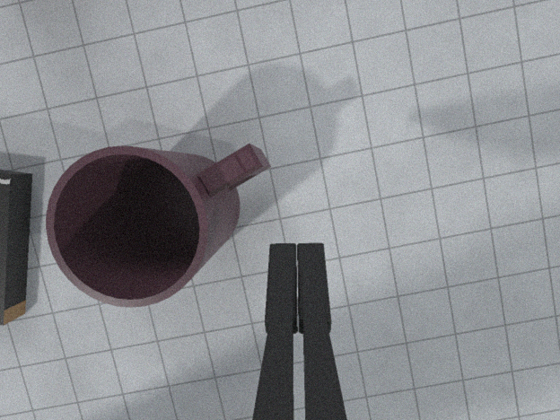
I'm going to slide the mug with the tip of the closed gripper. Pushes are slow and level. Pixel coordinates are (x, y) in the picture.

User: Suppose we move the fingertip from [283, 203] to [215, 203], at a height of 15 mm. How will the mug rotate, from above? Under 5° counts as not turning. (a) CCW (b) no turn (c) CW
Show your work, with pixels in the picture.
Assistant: In the picture, it goes mostly left.
The center of mass is at [177, 207]. Projected to the push's height, it's at [190, 203].
The push's line passes through the center of mass.
Pushing left, through the center of mass, slides it with almost no turn.
Answer: b
